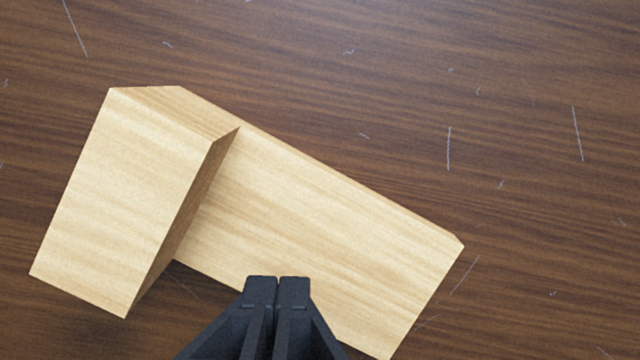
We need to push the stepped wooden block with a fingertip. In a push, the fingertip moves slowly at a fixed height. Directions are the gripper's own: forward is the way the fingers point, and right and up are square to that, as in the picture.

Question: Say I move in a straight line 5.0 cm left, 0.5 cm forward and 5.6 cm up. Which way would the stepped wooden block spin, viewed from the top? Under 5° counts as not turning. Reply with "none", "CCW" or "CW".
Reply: none
